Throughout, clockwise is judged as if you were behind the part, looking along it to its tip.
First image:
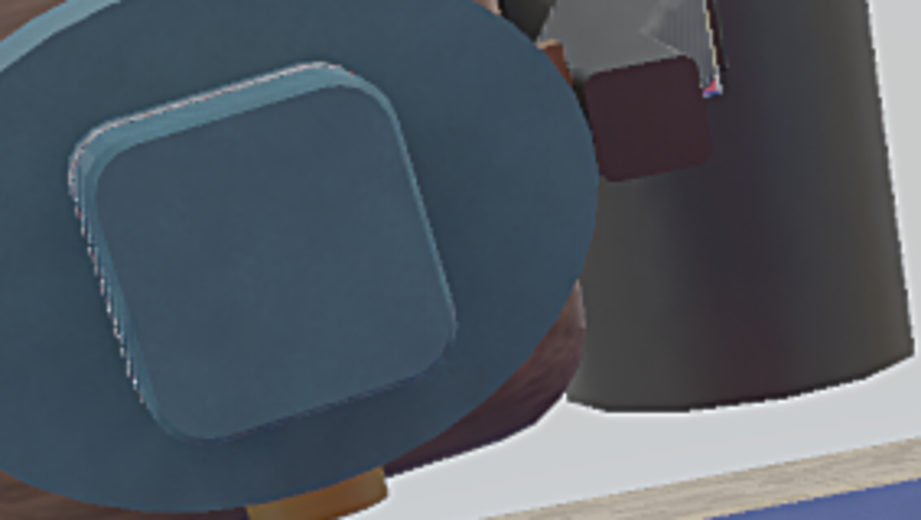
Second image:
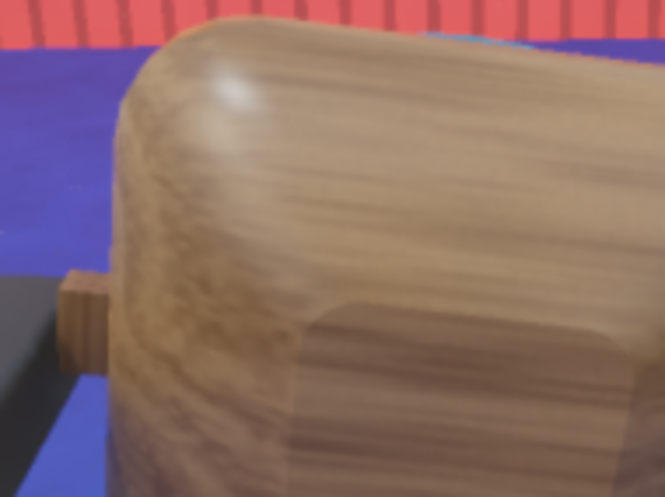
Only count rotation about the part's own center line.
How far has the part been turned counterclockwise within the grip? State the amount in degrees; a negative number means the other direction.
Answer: -5.6
